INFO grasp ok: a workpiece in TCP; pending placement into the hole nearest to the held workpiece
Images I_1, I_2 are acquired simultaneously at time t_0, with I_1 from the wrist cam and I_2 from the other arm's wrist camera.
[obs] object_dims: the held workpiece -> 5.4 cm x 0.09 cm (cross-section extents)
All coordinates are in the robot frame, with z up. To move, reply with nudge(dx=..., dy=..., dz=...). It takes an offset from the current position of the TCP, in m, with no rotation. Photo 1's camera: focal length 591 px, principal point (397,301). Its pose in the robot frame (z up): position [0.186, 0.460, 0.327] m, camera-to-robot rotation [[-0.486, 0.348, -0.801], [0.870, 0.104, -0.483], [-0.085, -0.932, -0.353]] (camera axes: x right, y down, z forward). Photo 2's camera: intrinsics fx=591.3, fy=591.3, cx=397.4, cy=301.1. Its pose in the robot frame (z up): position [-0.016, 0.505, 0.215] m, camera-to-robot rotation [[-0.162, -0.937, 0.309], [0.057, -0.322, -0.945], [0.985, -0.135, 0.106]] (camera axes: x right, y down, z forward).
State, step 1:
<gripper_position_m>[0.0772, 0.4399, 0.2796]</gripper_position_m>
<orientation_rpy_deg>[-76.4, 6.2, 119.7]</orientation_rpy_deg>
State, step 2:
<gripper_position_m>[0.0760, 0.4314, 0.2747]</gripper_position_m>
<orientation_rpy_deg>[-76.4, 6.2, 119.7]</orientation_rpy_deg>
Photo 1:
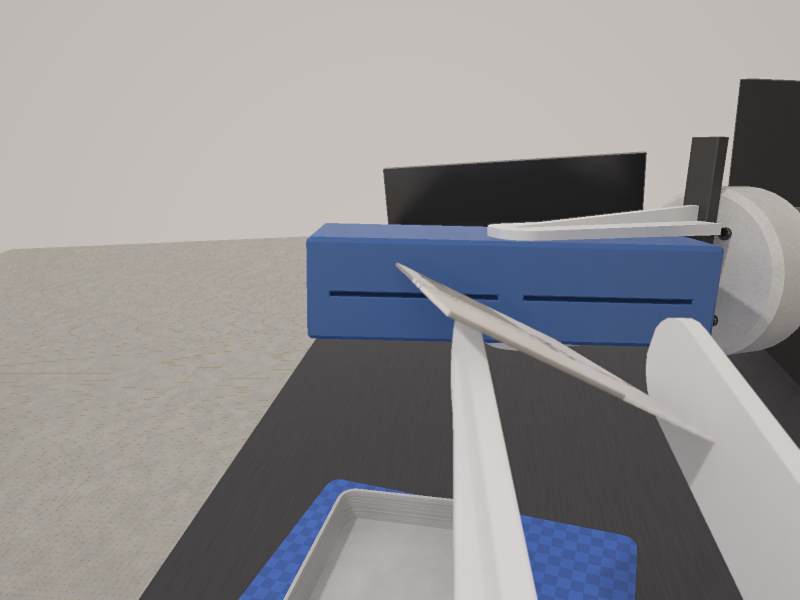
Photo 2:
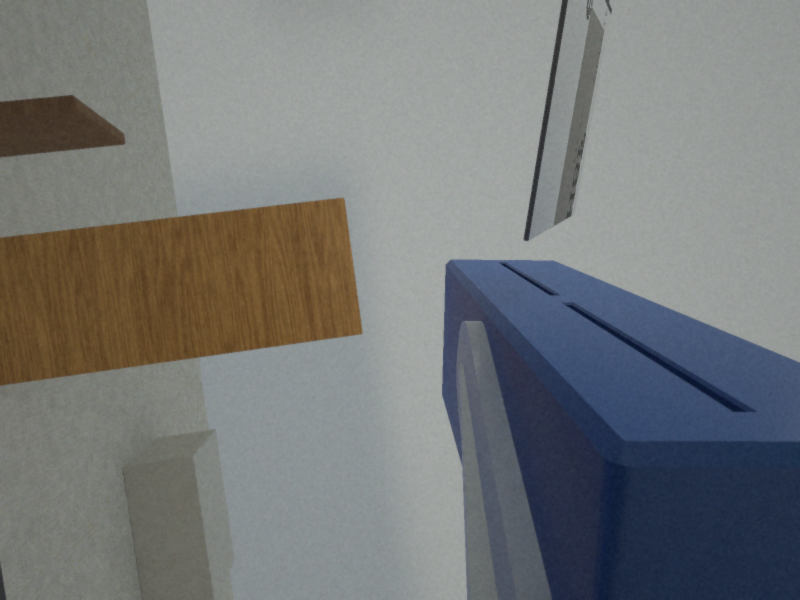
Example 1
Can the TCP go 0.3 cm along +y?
nudge(dx=0.0000, dy=0.0030, dz=0.0000)

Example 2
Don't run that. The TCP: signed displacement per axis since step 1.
[-0.0012, -0.0085, -0.0049]
